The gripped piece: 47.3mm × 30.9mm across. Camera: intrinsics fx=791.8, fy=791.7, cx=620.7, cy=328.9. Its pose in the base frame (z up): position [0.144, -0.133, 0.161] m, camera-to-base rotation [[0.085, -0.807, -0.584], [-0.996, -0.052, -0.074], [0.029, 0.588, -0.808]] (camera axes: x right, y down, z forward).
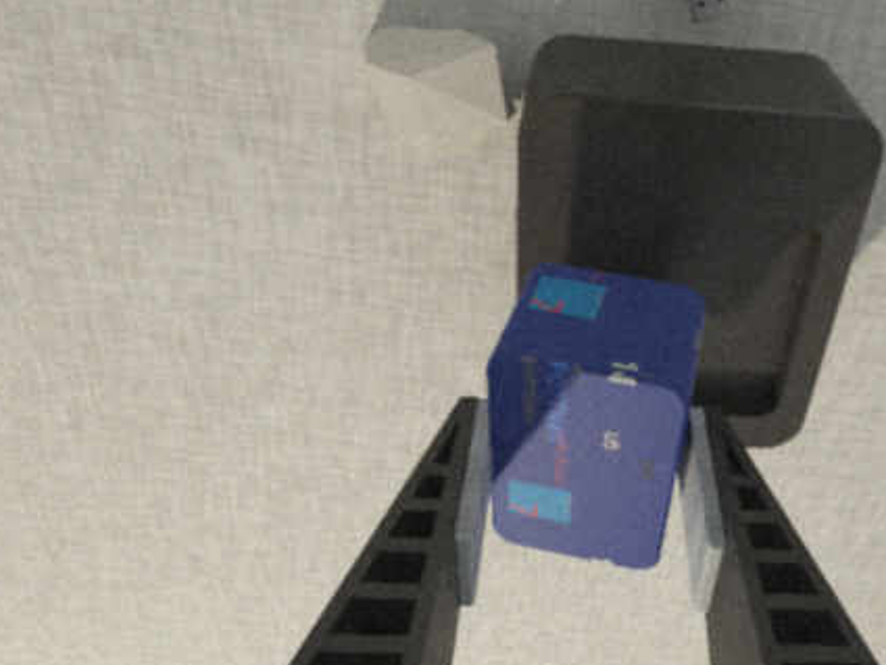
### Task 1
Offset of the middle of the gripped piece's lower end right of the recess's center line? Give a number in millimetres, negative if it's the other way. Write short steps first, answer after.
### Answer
Leading end at (609, 374), recess at (721, 324)
Gap along the axis ≈ 12.5 mm
Pushed straight in, it lands at (608, 335)
Its miss has a component of 114.1 px left
Scale that way ≈ 5.04 px/mm
Offset = 114.1 / 5.04 = 22.6 mm
Answer: -22.6

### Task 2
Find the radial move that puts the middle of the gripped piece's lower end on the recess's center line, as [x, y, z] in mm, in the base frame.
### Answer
[4.0, -22.3, 0.0]

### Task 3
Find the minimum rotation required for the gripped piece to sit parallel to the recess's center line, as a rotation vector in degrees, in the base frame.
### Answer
[12, 4, 0]

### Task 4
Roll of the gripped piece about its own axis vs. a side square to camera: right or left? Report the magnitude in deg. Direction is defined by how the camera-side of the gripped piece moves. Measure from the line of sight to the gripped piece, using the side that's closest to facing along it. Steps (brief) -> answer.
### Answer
Across its leading end, its midline runs from (532, 360) to (687, 389)
Square to the camera, that would run from (533, 352) to (684, 397)
So it's rolled about 8° left
Answer: 8° left

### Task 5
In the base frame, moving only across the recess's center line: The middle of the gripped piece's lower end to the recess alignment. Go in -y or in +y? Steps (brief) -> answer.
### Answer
Move right ≈ 22.7 mm, along [0.22, -0.98, 0.00]
Move away from the camera ≈ 1.0 mm, along [-0.98, -0.22, 0.00]
y: 22.7 × -0.98 + 1.0 × -0.22 = -22.5 mm
Answer: -y

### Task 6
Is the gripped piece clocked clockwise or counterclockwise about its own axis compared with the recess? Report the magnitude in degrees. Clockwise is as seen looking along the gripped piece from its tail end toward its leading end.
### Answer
0°

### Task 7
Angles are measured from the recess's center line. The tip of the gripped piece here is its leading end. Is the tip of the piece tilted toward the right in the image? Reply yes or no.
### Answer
yes

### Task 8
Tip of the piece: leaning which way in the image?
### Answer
Right

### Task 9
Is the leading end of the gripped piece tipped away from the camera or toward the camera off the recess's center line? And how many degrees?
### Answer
2° toward

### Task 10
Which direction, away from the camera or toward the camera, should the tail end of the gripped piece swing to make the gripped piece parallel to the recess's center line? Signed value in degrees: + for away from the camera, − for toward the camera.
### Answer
-2

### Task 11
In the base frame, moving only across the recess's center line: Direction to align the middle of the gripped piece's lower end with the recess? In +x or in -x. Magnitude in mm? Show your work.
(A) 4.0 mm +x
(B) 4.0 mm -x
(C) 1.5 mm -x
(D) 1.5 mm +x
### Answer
Move right ≈ 22.7 mm, along [0.22, -0.98, 0.00]
Move away from the camera ≈ 1.0 mm, along [-0.98, -0.22, 0.00]
x: 22.7 × 0.22 + 1.0 × -0.98 = 4.0 mm
Answer: A
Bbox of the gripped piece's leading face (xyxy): [531, 260, 705, 470]
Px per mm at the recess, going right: 5.1
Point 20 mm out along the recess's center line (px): (736, 390)
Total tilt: 13°
